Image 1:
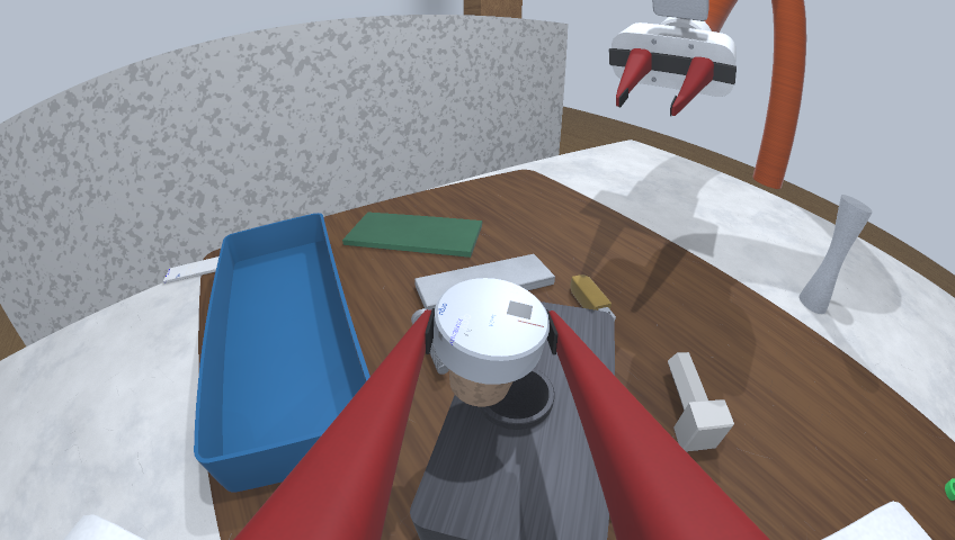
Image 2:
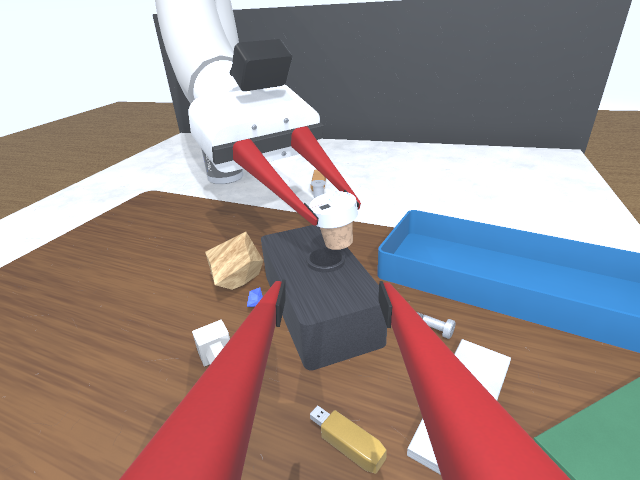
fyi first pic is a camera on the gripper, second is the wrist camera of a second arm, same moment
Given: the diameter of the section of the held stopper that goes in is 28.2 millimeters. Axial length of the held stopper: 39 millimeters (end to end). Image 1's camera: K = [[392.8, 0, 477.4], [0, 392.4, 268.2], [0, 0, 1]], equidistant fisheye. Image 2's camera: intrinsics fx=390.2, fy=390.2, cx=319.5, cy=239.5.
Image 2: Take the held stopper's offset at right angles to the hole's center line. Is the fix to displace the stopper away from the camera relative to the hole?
No
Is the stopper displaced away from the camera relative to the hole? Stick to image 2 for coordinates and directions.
Yes
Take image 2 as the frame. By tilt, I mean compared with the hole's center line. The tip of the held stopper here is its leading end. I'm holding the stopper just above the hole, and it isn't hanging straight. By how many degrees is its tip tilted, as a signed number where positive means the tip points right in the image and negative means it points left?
7.1°
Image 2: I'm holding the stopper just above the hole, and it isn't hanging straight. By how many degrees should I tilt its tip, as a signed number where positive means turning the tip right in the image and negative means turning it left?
-7.1°
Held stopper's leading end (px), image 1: (479, 381)
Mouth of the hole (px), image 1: (516, 391)
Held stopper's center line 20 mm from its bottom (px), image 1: (486, 350)
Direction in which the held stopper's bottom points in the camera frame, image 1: [-0.11, 0.79, 0.61]
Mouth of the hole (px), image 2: (325, 256)
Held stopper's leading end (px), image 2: (339, 241)
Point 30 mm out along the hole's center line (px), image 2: (324, 226)
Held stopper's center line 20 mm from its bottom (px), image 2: (335, 222)
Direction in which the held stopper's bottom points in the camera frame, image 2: [0.17, 0.84, 0.51]
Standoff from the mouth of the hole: 8.6 mm
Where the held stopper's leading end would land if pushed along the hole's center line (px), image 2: (339, 250)
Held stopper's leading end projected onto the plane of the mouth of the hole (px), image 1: (479, 394)
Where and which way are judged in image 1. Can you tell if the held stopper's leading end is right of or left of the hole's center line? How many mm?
Left, 15.4 mm
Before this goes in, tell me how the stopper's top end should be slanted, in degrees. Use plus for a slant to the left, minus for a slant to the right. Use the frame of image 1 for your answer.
+6.4°
